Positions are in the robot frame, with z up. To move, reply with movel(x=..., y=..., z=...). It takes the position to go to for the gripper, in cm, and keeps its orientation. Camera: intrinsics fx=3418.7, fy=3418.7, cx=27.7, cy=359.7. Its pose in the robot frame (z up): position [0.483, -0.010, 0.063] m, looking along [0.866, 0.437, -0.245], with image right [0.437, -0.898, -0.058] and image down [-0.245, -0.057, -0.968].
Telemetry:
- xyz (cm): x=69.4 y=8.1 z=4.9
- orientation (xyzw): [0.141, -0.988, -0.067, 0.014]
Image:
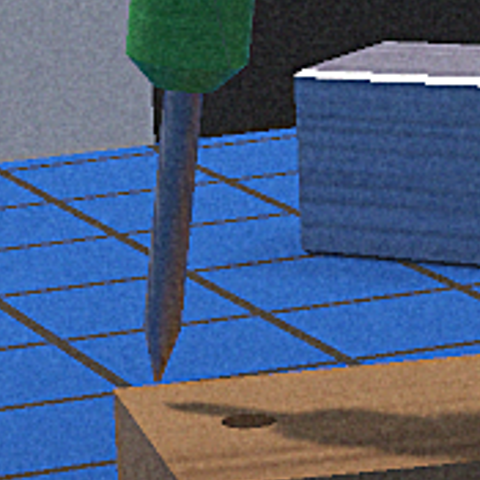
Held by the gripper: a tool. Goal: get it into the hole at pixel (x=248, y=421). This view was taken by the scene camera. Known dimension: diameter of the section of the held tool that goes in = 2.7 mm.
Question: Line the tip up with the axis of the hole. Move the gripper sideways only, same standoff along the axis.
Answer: movel(x=69.1, y=7.3, z=4.9)
